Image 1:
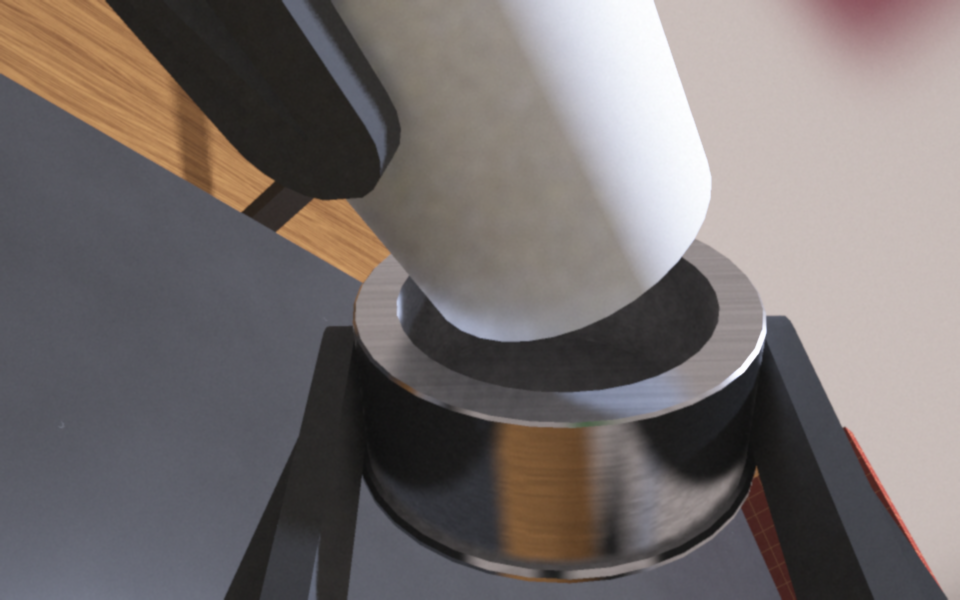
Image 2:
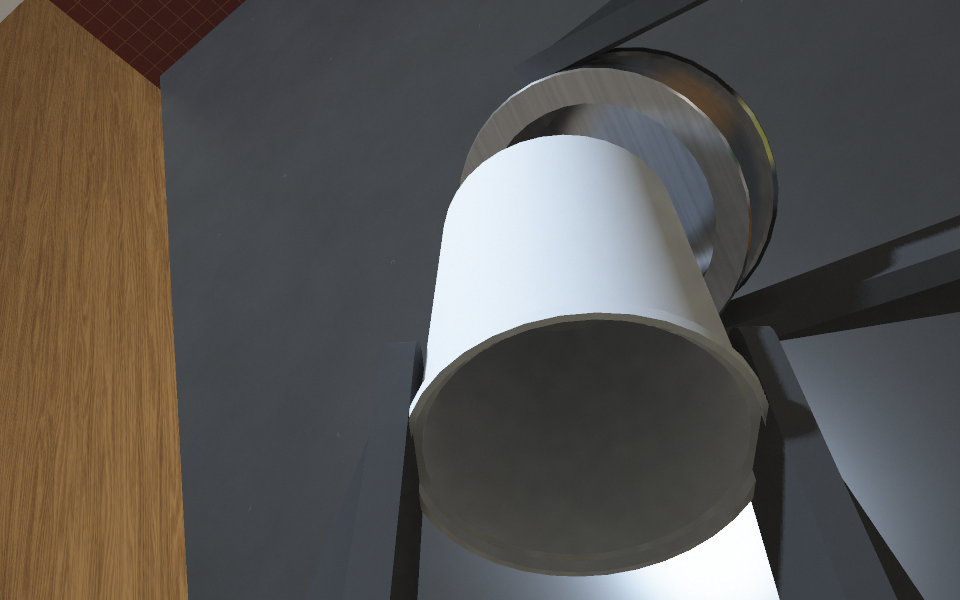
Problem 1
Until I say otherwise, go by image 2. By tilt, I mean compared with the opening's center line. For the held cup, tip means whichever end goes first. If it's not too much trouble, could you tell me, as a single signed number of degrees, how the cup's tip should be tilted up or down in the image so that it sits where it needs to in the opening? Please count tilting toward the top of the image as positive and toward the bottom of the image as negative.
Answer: -16°
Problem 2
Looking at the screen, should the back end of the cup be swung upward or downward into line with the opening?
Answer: upward
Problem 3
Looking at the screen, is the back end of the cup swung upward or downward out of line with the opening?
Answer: downward
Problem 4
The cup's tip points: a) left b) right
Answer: a
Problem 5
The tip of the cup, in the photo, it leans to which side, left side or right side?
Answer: left
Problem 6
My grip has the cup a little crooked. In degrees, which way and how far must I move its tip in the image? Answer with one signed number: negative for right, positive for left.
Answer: -23°
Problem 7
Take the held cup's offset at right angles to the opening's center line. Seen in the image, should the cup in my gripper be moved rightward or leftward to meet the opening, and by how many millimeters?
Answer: Rightward, 3.5 mm
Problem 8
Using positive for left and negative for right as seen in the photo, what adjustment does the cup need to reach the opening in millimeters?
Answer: -3.5 mm
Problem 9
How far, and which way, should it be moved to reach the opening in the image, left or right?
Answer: 3.5 mm right
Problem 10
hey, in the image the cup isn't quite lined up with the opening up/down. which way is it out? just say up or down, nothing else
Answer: down
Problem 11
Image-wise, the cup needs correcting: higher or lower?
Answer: Higher
